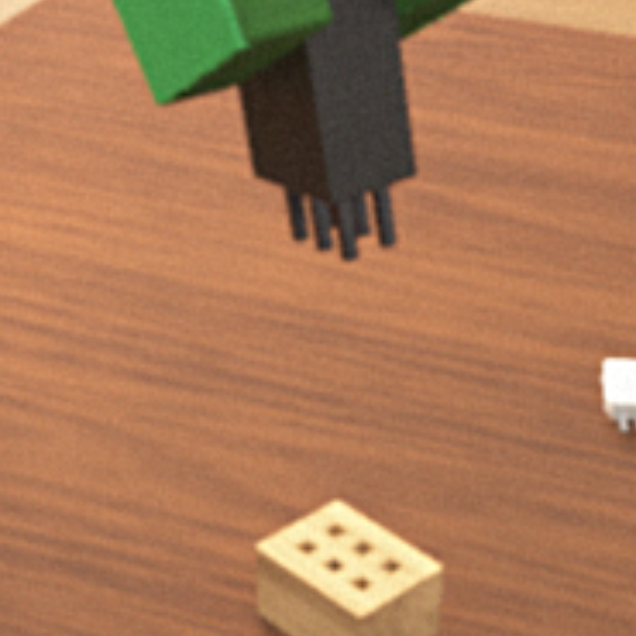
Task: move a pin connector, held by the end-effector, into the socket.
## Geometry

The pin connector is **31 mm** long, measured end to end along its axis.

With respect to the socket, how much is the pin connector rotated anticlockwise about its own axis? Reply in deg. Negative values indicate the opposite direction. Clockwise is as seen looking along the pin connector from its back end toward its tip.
-9
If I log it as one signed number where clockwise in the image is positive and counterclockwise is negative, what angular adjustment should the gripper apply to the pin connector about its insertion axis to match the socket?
-9°
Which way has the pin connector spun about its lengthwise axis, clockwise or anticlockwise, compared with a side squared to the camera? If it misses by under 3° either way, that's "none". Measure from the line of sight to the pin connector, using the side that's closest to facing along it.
anticlockwise
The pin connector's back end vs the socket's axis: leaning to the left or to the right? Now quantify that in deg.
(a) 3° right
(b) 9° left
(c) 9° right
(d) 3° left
b
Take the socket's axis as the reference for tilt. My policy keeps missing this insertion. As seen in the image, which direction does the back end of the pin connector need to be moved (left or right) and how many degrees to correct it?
Right, 9 degrees
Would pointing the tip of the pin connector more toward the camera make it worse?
Yes
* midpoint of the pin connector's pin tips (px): [344, 242]
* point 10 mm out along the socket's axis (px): [348, 492]
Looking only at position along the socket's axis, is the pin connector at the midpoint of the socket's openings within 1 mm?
no
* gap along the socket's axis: 44 mm
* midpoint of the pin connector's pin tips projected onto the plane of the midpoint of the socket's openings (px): [342, 552]
